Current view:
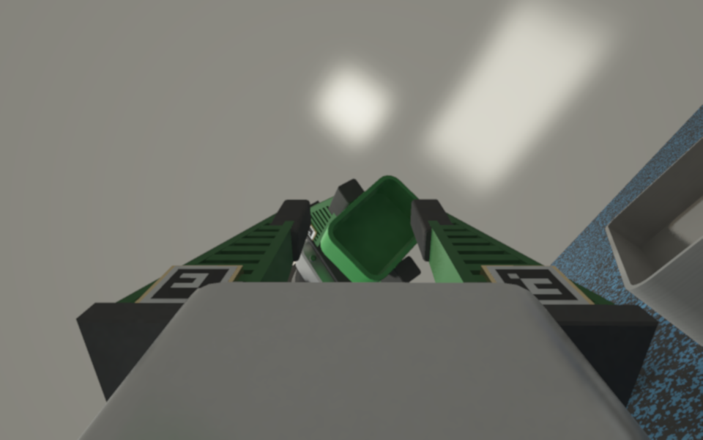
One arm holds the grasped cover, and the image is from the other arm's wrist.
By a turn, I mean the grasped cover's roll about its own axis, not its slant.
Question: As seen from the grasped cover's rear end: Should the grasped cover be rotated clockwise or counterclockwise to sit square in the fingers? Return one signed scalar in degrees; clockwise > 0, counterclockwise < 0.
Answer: -11.3
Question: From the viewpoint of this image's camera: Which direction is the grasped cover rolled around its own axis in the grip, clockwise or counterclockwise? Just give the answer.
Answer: counterclockwise
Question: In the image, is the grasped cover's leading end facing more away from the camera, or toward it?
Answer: toward
